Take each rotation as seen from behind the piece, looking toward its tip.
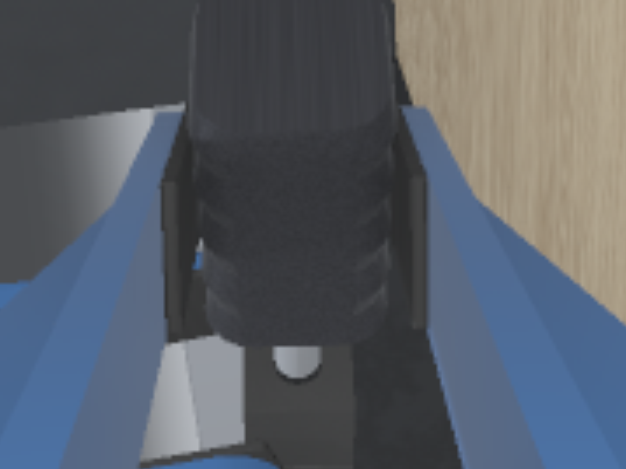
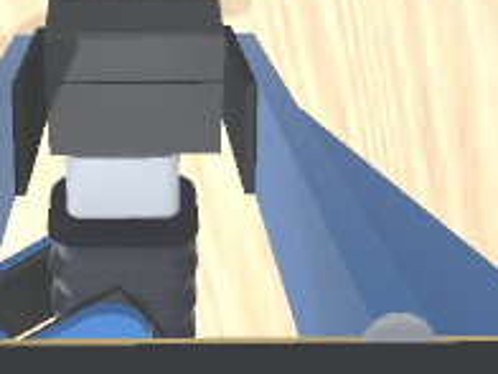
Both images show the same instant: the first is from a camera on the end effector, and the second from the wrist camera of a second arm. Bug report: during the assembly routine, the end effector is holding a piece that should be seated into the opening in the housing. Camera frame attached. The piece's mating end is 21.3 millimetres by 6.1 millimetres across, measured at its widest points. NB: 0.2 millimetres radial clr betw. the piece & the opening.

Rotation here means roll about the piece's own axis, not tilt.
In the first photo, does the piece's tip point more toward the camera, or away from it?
Away
